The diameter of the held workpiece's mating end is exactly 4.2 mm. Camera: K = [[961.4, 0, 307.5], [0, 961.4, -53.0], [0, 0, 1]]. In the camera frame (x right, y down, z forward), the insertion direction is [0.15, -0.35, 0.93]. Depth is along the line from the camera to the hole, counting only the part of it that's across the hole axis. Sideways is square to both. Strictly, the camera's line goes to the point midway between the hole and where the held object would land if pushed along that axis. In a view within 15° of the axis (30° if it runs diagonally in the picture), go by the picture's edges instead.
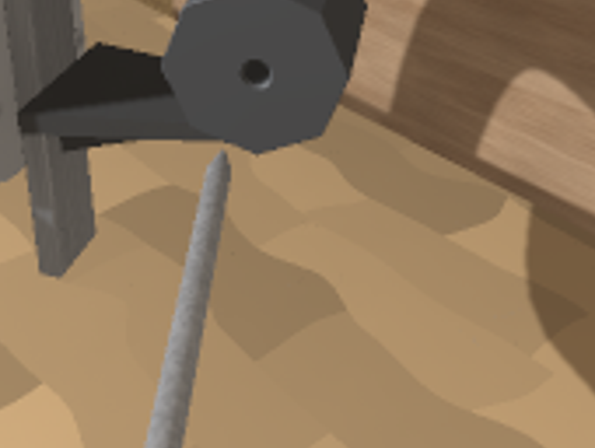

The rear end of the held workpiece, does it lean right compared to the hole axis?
yes
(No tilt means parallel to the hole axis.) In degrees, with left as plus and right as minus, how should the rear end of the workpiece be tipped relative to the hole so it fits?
+7°
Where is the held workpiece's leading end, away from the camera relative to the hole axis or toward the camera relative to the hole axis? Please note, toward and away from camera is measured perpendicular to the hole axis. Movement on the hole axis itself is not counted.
away
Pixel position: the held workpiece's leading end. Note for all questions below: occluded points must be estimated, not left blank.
[223, 150]
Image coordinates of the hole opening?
[256, 74]
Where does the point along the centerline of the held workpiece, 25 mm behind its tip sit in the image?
[204, 243]
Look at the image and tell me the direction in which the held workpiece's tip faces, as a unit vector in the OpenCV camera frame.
[0.03, -0.35, 0.94]
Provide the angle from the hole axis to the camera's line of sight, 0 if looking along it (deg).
30°
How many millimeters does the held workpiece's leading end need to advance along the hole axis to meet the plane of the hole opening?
8.1 mm
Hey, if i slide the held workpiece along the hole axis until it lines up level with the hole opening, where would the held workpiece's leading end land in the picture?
[233, 125]
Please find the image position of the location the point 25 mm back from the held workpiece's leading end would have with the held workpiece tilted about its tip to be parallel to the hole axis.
[183, 242]
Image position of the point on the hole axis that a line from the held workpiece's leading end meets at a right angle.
[246, 97]
